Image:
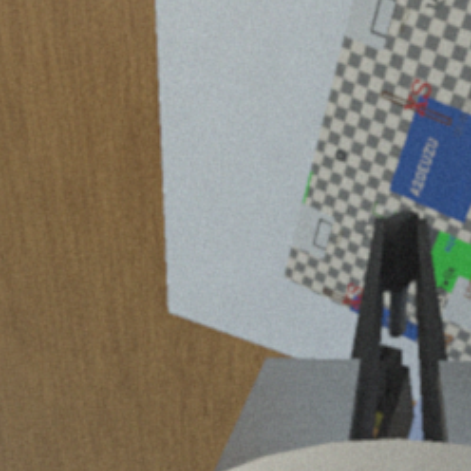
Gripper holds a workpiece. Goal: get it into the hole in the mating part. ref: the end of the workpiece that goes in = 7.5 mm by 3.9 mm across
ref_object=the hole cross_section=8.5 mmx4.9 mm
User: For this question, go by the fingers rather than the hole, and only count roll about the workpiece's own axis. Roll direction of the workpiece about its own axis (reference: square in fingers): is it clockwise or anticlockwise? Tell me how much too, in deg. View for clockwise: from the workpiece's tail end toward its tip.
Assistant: Hard to tell from this view: somewhere between 45 deg clockwise and 9 deg clockwise. A closer look or another angle would help.
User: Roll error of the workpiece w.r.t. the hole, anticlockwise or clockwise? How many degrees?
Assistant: Unclear from this view: somewhere between 20 deg clockwise and 16 deg anticlockwise. A closer look or another angle would help.
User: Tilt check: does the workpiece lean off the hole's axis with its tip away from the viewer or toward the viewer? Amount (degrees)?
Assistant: toward, 1 deg
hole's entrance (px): (384, 353)
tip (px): (397, 332)
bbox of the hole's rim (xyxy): [373, 347, 394, 360]
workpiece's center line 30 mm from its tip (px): (401, 237)
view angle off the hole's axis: 62 deg
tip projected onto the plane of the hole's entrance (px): (396, 356)
